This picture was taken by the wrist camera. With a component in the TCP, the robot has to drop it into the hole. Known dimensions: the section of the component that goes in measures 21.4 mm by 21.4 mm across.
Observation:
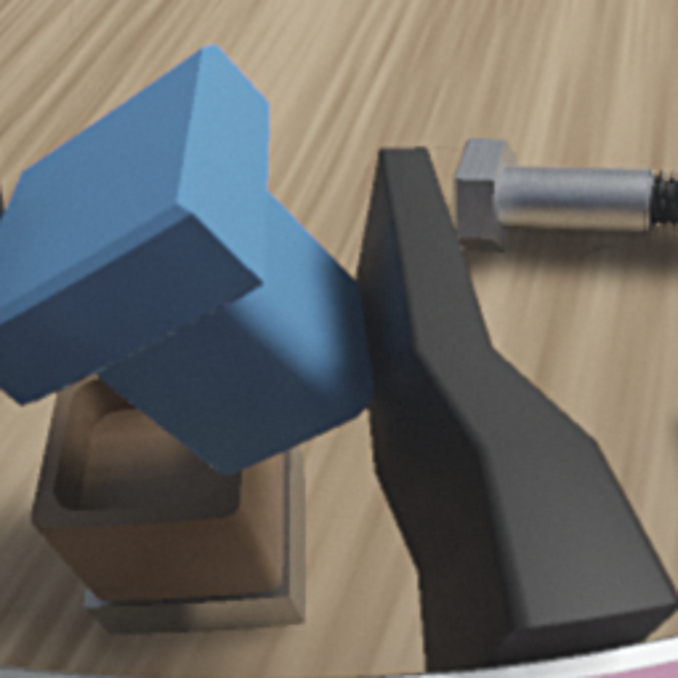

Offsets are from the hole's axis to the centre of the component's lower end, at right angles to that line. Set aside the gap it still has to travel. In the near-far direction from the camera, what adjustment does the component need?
Move it farther from the camera.
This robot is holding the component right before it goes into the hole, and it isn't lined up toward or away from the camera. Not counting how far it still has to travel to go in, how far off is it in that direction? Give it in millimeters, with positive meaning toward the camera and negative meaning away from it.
+13.2 mm
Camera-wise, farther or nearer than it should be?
Nearer
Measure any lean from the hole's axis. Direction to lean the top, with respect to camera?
Toward the camera.
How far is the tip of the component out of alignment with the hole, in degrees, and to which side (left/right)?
20 degrees, right
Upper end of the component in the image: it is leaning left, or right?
left
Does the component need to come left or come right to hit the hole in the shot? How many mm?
Left, 20.0 mm
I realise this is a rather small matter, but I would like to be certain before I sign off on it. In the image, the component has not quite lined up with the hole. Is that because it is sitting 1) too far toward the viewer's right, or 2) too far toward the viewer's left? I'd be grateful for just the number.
1
